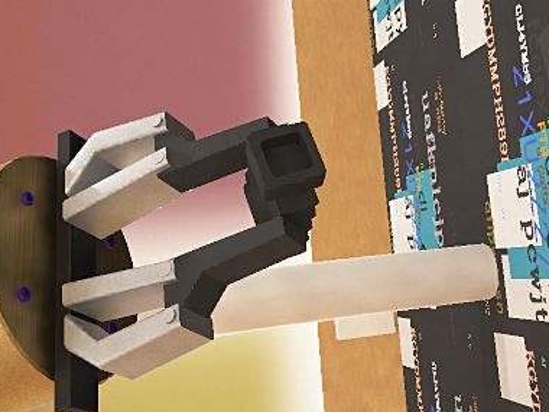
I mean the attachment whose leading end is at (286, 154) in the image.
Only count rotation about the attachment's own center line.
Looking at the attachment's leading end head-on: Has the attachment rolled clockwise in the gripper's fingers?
No
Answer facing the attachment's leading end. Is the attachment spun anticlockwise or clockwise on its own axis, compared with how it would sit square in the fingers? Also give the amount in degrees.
Anticlockwise, 11.4 degrees
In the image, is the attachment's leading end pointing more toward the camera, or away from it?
Toward
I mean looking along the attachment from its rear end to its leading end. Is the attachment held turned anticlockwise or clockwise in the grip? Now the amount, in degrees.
Clockwise, 11.4 degrees
